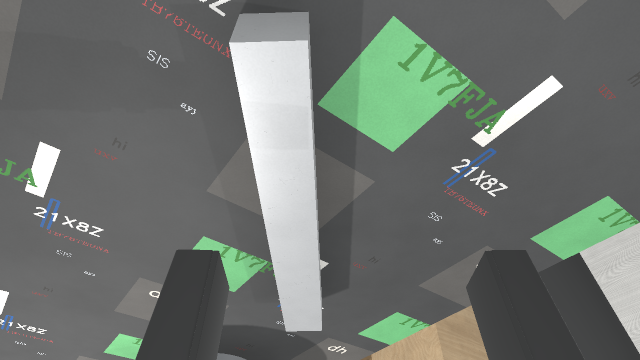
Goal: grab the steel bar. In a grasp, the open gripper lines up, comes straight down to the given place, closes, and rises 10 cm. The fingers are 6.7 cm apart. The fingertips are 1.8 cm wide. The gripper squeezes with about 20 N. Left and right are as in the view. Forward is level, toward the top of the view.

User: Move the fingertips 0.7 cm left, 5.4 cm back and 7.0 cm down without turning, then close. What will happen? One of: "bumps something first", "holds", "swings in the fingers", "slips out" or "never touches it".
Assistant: holds
